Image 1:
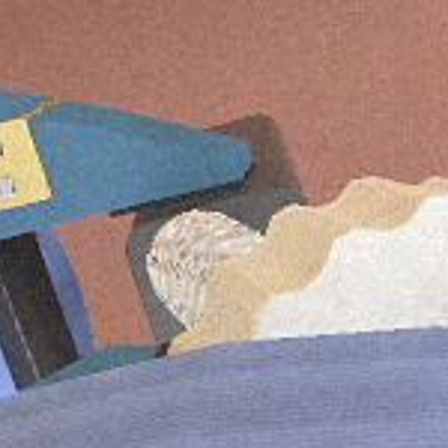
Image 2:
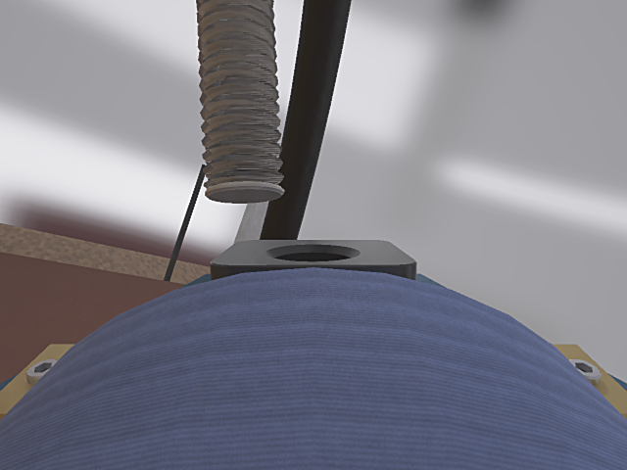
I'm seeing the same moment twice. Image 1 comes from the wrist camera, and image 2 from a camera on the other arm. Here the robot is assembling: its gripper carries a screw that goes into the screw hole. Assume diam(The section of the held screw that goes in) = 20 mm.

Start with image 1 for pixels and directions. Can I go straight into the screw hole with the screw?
No. Tilt the screw's back end 11° left and 7° away from the camera, pivoting on its tip. Shift the screw 6 mm right and 16 mm away from the camera. Then slide it straight in.
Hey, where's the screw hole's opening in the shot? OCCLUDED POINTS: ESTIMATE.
(231, 315)
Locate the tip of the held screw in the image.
(199, 261)
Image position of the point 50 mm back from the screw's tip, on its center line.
(262, 309)
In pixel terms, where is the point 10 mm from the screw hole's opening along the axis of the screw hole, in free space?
(232, 331)
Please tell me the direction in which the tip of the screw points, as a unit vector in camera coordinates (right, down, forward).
[-0.36, -0.12, 0.92]
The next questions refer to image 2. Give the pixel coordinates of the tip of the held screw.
(245, 197)
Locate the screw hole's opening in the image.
(312, 251)
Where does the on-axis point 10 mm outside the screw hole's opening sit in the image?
(312, 213)
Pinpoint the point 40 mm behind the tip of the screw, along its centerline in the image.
(237, 43)
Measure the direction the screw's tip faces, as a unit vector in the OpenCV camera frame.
[0.06, 0.99, -0.08]
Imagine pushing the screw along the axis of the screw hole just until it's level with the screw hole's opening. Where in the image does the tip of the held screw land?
(246, 253)
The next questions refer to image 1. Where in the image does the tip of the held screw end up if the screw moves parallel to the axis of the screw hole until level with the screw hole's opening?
(199, 242)
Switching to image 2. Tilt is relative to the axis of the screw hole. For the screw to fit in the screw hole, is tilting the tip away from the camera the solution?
Yes
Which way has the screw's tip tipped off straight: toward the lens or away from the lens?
Toward the lens, by 13°.
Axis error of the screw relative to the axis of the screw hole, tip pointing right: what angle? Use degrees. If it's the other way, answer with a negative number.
2
